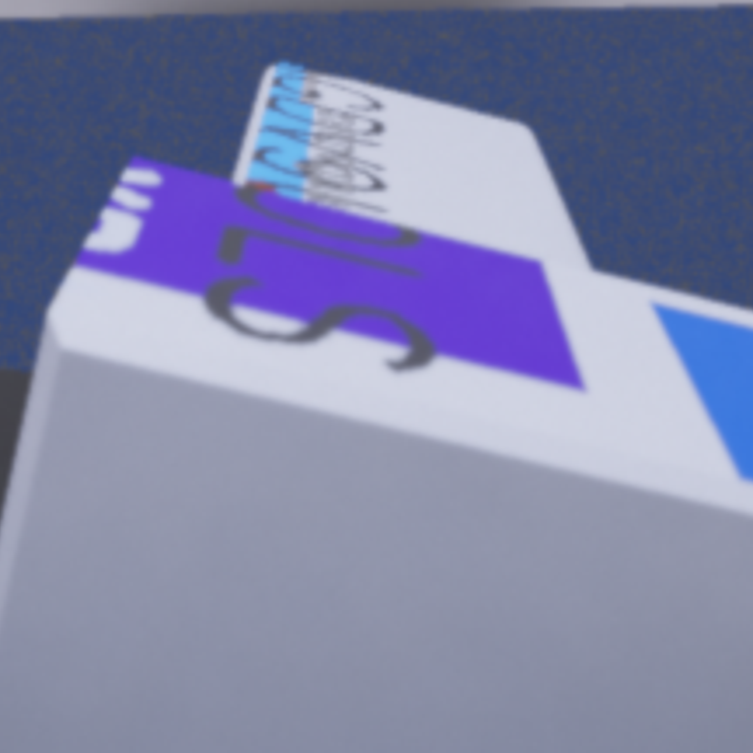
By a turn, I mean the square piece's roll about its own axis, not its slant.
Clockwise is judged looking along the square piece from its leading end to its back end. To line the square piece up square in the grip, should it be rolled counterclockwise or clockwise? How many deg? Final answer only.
15 degrees clockwise
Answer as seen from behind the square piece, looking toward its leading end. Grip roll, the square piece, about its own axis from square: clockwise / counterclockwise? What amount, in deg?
15 degrees clockwise
